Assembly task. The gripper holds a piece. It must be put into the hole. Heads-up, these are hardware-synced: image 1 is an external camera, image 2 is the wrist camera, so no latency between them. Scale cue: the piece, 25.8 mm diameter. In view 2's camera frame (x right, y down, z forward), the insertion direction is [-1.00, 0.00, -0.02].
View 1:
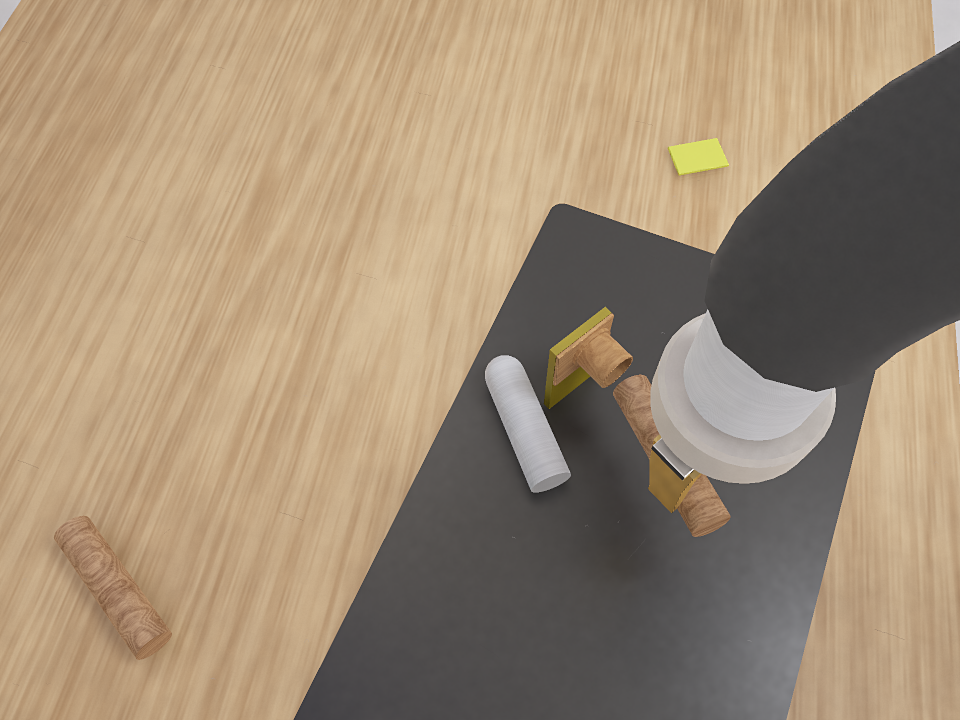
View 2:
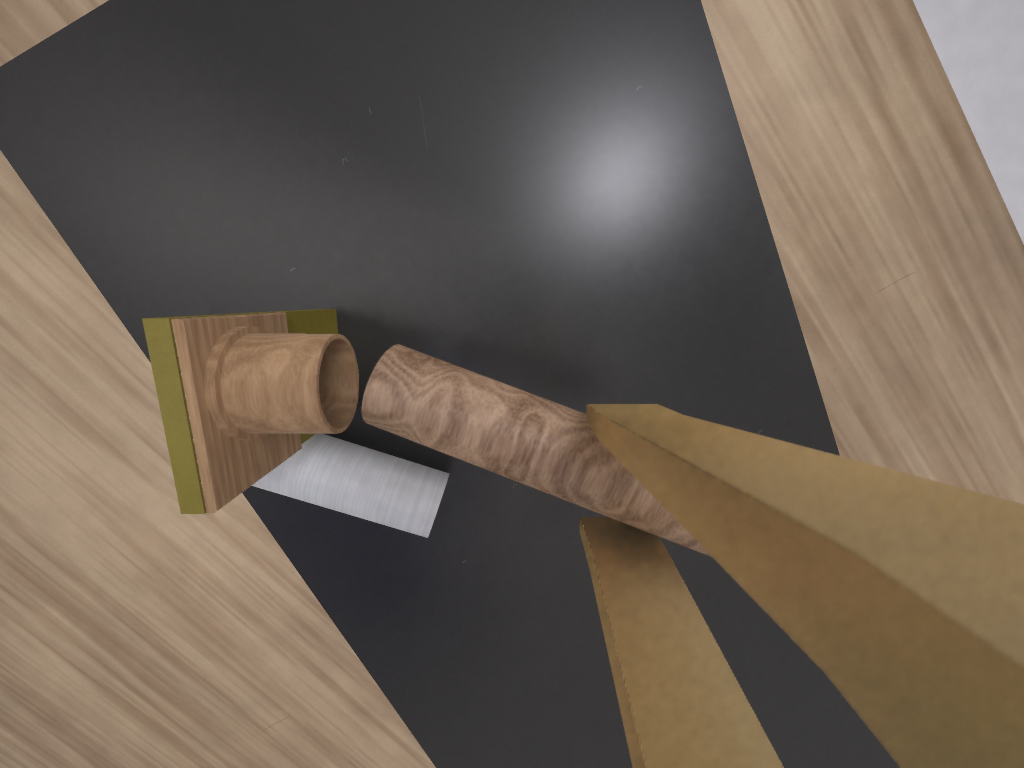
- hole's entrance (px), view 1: [617, 372]
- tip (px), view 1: [630, 386]
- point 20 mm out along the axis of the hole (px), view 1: [638, 392]
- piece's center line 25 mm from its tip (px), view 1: [647, 415]
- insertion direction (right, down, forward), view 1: [-0.64, -0.68, 0.36]
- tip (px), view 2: [385, 384]
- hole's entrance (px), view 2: [340, 383]
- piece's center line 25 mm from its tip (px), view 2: [461, 413]
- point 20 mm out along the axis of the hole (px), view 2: [407, 383]
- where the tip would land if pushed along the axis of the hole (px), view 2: [342, 383]
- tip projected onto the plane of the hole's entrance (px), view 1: [616, 373]

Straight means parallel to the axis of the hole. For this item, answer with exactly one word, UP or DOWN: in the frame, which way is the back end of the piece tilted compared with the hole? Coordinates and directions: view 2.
DOWN

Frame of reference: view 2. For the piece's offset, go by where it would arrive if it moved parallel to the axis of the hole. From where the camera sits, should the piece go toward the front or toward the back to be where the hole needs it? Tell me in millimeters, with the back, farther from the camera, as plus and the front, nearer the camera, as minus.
-1.3 mm

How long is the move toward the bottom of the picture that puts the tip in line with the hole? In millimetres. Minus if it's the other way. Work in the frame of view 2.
-0.1

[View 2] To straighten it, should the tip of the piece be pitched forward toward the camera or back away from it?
The tip should be pitched forward toward the camera.

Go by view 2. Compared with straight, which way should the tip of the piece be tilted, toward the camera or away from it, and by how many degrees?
Toward the camera, 5°
